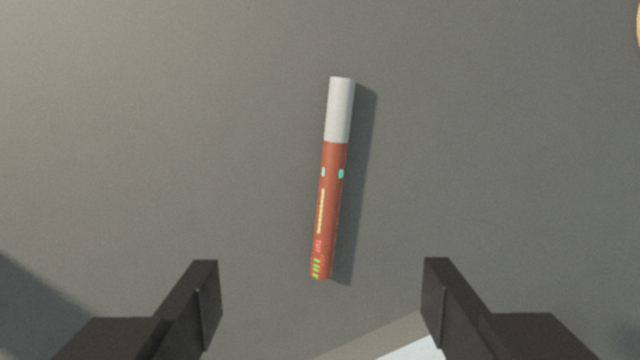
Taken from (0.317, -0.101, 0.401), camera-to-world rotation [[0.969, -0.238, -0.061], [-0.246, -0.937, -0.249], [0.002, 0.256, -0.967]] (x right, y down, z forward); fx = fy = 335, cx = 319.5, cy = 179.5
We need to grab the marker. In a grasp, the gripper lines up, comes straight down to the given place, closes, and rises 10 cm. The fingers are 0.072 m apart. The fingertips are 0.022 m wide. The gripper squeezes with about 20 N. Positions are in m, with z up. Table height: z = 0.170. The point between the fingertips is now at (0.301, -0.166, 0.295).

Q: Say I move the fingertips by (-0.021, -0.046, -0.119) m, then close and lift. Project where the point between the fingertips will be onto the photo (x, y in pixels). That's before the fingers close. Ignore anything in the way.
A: (308, 255)

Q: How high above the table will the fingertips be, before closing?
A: 0.006 m

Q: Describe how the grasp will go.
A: It's held firmly, and lifts cleanly.

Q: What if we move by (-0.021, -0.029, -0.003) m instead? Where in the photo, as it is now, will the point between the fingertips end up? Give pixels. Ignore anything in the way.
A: (287, 355)

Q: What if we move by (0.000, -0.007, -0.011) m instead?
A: (325, 286)

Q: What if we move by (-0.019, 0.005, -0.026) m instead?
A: (276, 251)

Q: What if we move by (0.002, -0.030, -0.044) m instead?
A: (339, 288)
